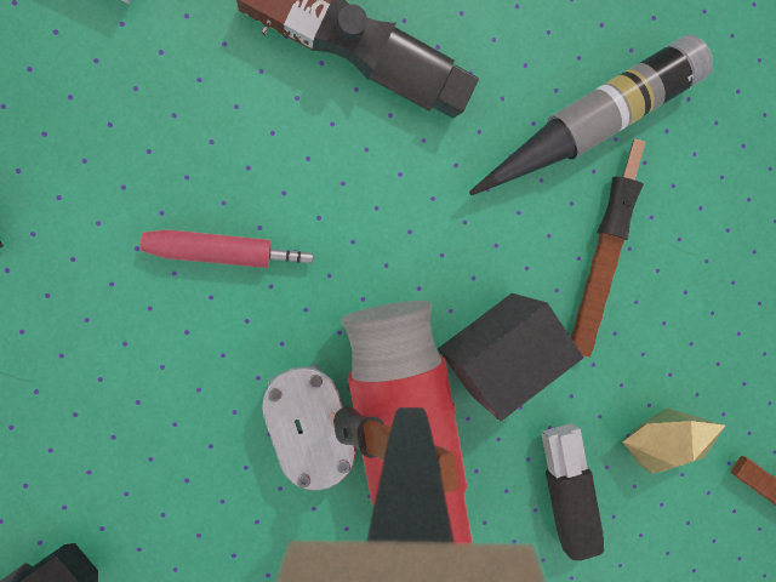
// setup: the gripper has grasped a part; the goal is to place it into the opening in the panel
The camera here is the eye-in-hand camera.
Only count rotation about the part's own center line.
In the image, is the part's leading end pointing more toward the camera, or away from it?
away
